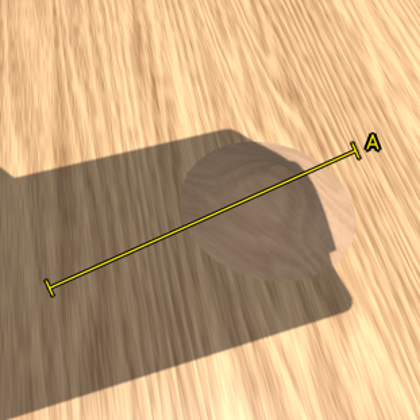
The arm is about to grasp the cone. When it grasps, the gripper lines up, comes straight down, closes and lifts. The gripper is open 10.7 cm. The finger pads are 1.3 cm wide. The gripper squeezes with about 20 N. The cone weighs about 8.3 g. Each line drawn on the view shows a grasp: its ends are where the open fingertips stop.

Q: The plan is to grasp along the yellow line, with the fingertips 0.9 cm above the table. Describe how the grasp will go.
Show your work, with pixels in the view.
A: Open fingertips: (49, 288) and (355, 150)
Way in: clear.
The fingers overlap it by 0.7 cm from their tips.
They meet a corner or a slope.
That's too steep for friction to hold.
Answer: It slips out of the fingers as they lift.
